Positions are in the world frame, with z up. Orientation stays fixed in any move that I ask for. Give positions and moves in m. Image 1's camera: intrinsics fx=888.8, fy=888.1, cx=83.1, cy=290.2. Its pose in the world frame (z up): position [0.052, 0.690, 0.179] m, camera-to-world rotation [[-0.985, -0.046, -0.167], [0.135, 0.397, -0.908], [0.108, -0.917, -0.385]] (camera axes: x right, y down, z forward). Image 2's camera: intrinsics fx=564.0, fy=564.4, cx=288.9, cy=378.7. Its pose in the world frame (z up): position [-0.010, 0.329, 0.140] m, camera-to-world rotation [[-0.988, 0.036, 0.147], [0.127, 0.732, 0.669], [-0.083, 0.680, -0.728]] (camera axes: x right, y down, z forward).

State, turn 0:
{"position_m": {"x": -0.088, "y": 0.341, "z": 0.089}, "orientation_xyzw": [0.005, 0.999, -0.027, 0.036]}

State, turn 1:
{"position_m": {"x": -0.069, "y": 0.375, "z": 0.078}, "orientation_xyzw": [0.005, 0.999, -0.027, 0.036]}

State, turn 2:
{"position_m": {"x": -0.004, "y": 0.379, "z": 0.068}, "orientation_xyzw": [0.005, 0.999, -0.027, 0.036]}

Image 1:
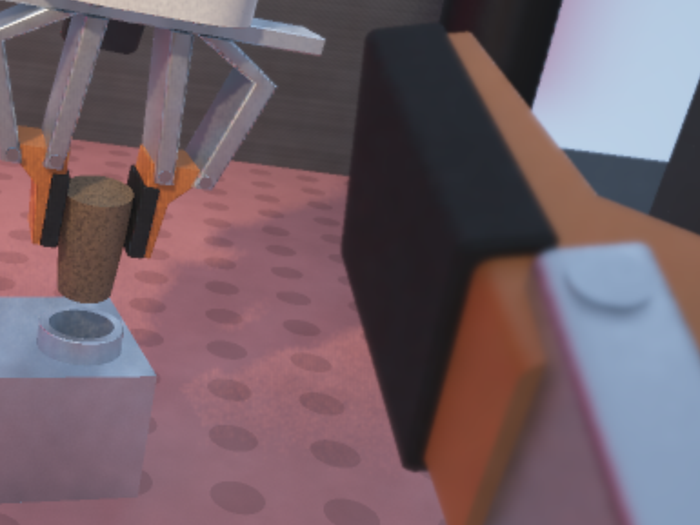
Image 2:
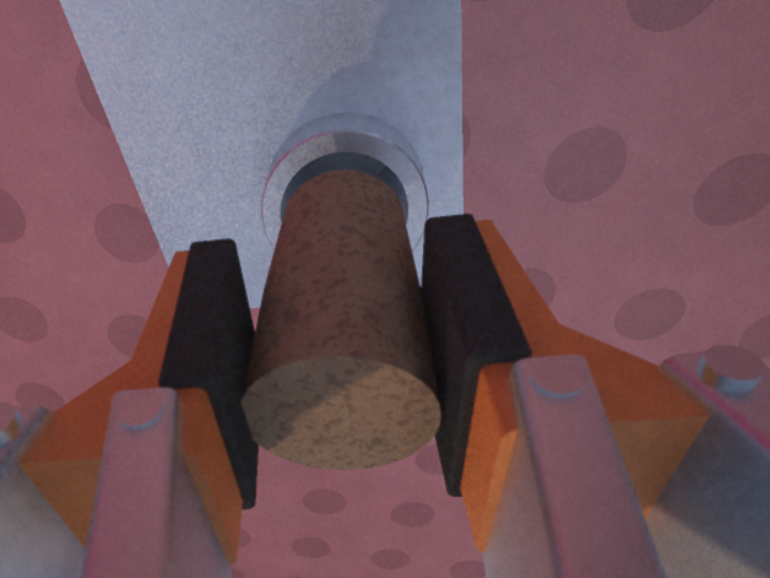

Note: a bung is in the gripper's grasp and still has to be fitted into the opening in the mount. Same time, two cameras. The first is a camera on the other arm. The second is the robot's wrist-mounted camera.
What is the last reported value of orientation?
[0.005, 0.999, -0.027, 0.036]
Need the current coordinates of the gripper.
{"x": -0.004, "y": 0.379, "z": 0.068}
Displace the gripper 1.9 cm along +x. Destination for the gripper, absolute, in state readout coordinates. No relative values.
{"x": 0.015, "y": 0.379, "z": 0.068}
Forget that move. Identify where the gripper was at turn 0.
{"x": -0.088, "y": 0.341, "z": 0.089}
